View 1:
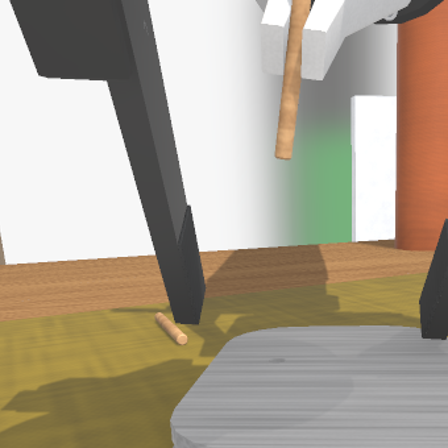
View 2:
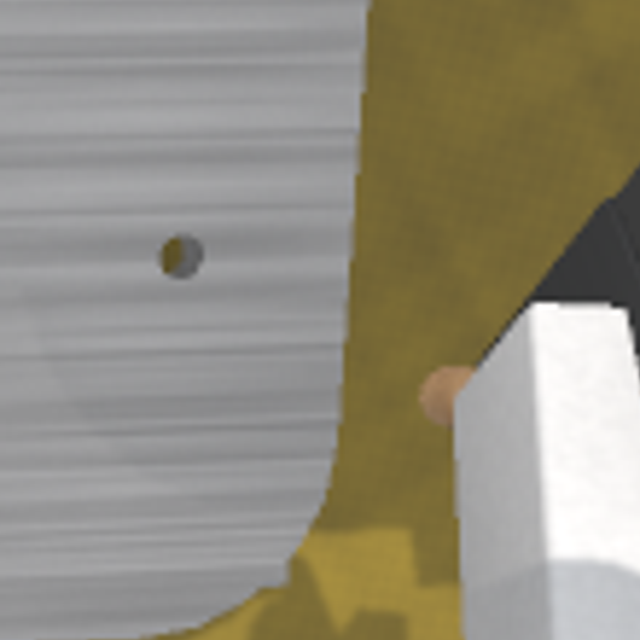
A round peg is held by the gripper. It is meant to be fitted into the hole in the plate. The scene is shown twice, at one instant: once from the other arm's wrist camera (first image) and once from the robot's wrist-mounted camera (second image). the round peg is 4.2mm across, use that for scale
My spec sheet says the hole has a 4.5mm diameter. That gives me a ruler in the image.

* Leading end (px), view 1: (282, 159)
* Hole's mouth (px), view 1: (277, 360)
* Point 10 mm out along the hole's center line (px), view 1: (275, 323)
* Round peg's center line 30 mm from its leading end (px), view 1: (299, 20)
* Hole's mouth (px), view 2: (181, 257)
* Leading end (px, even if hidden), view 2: (448, 396)
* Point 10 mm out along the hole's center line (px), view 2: (228, 267)
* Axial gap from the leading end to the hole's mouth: 51 mm
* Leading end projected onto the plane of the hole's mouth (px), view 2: (150, 310)
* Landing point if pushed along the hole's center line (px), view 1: (290, 354)
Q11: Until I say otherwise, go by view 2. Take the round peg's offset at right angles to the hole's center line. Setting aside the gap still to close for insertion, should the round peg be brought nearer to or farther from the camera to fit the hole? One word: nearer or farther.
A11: farther
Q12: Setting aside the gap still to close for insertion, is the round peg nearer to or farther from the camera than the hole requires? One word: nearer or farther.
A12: nearer
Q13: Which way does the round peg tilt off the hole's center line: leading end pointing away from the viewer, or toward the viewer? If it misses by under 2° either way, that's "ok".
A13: Away
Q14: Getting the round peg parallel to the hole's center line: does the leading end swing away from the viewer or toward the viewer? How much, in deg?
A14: Toward, 11°
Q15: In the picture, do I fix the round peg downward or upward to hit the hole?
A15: Fix it upward in the picture.
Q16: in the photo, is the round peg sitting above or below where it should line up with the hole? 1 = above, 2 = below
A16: 2
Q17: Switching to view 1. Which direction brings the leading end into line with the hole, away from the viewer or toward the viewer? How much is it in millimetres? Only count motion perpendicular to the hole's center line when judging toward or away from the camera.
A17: Toward, 5 mm
